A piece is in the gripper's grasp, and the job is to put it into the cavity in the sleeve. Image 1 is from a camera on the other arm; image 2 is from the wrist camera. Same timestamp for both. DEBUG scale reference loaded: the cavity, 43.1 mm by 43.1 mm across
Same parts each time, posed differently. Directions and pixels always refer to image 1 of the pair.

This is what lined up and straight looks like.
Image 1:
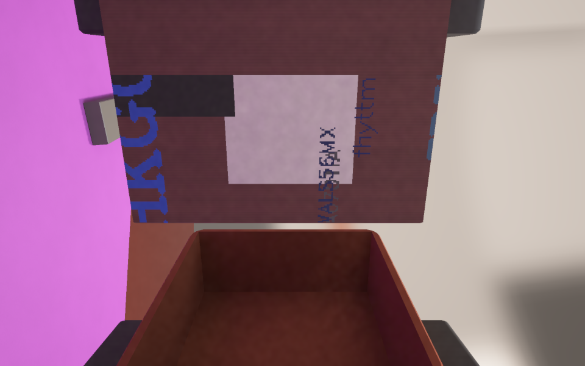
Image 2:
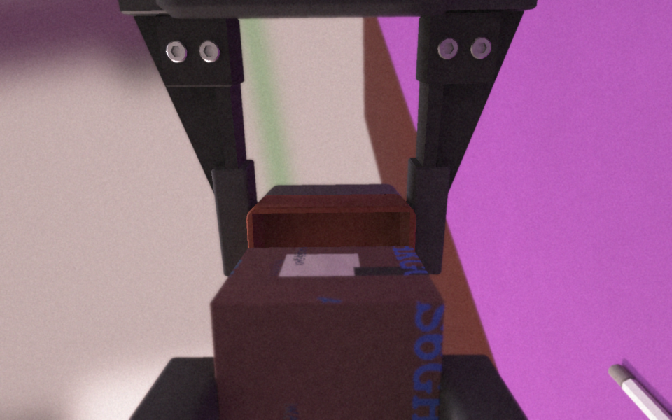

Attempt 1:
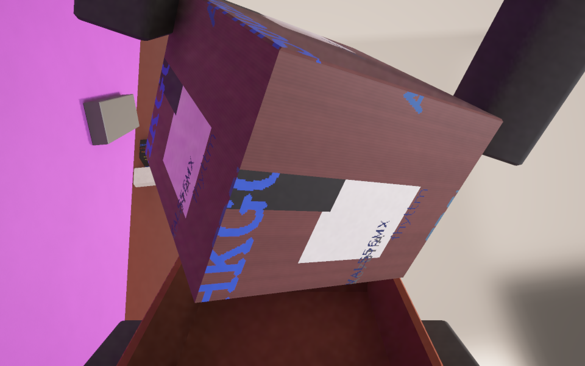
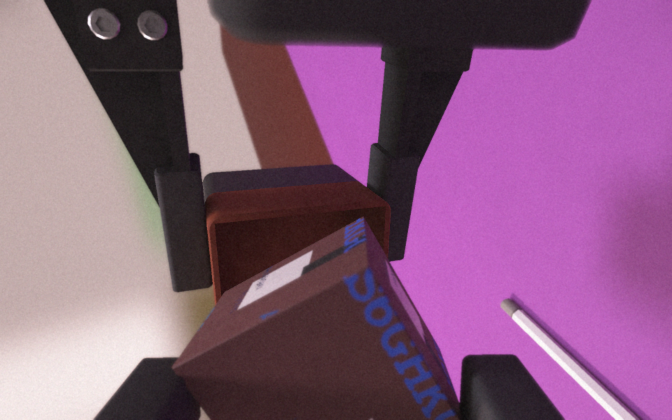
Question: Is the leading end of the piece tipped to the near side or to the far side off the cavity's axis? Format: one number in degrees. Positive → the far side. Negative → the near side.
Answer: 8

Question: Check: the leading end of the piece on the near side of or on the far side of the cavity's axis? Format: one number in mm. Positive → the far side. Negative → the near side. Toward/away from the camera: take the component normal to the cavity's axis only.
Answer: -0.1

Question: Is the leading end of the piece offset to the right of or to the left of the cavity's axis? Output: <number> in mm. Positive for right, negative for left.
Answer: -2.6

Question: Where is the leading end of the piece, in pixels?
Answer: [267, 213]

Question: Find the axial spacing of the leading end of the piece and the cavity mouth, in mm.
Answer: 14.6

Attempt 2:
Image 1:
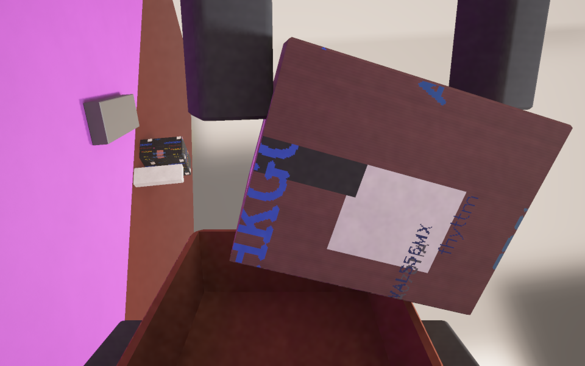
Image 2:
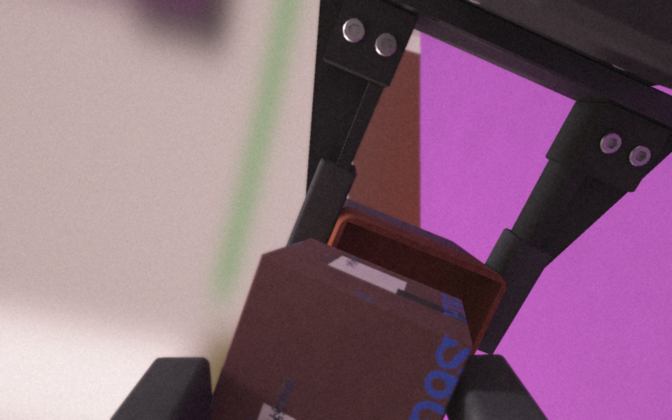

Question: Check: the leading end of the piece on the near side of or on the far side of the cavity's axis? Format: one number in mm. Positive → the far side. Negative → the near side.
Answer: 2.8

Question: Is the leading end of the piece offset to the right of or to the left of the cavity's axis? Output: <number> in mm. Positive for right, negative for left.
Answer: 9.9

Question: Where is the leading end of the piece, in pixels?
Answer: [335, 230]

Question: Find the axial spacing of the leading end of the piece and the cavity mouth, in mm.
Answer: 9.8

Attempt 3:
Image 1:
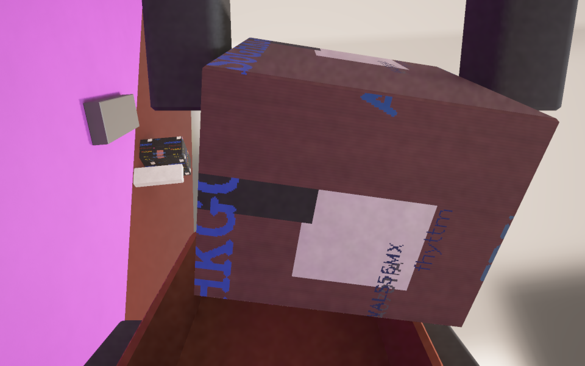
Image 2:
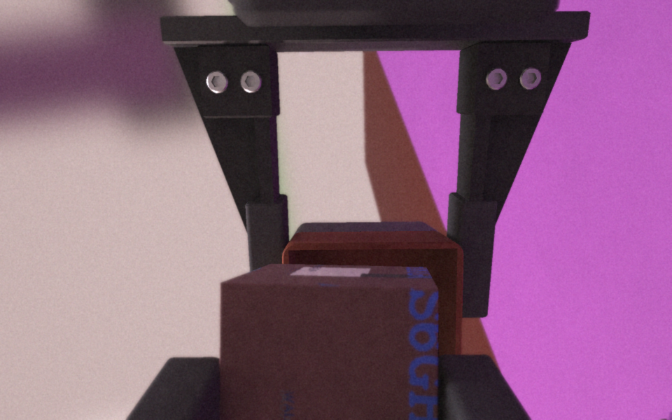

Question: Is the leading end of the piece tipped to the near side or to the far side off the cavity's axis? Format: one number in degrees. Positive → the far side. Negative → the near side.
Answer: 7

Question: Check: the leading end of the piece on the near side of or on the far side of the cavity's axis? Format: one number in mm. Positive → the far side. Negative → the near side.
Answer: -1.0

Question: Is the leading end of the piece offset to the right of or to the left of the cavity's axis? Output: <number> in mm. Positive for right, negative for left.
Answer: 7.2

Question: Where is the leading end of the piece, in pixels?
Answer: [322, 236]

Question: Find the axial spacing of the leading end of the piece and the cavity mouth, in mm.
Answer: 10.5
